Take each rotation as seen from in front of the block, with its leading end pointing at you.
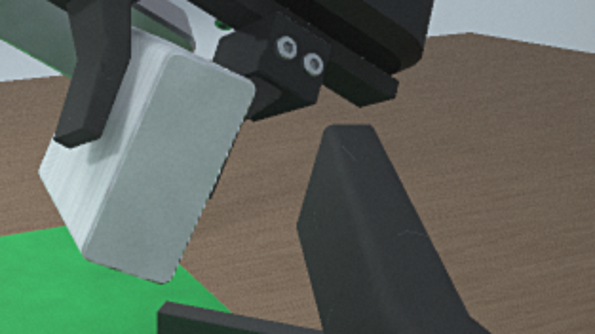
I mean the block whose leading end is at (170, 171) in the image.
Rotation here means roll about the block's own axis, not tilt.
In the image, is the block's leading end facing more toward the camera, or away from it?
Toward

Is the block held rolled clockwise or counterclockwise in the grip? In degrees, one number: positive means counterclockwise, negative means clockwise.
8
